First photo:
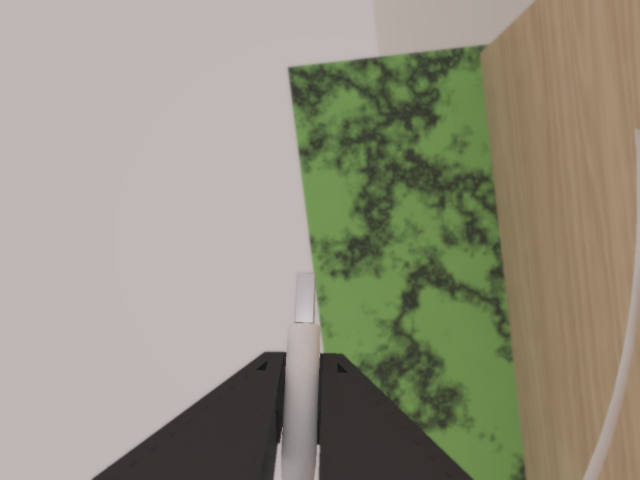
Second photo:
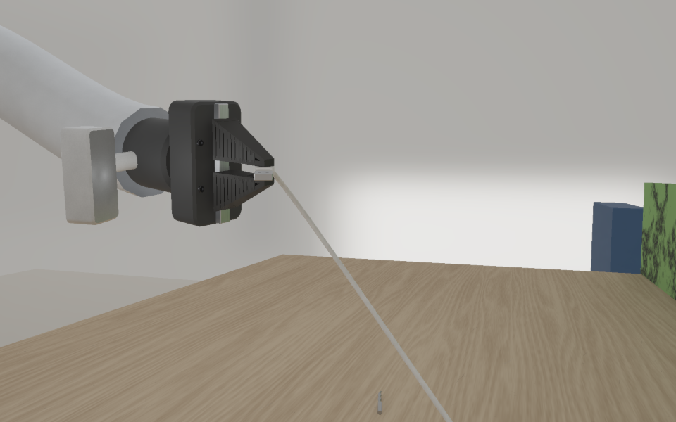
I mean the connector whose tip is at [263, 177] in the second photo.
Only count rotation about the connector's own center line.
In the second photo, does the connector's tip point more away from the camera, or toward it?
Toward
